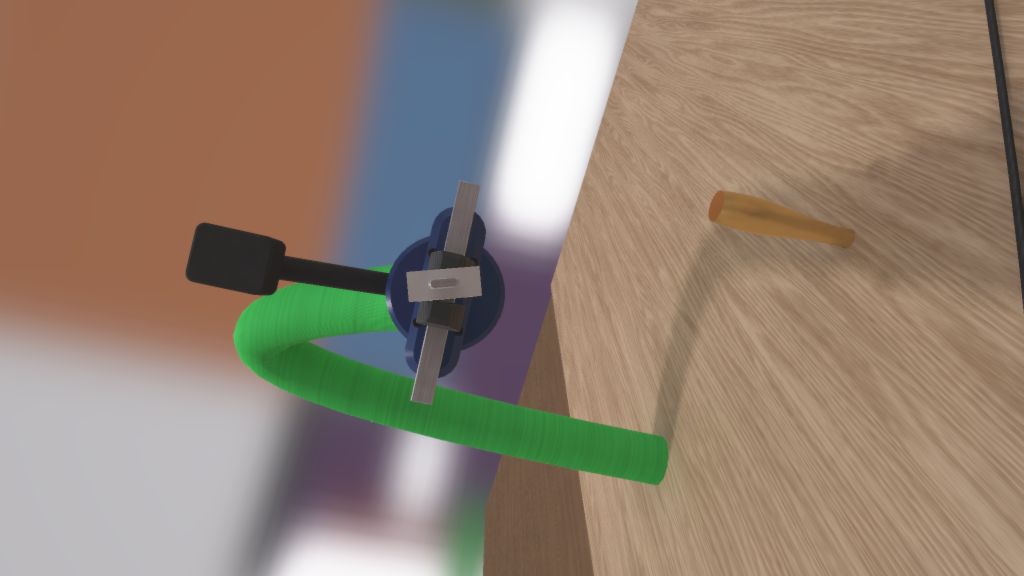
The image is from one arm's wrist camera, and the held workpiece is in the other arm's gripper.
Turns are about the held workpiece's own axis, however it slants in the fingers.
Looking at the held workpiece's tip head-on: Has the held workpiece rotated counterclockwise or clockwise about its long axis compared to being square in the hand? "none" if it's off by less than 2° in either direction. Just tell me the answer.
counterclockwise
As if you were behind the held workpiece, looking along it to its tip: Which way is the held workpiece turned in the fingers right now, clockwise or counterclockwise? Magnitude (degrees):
clockwise, 17.3°
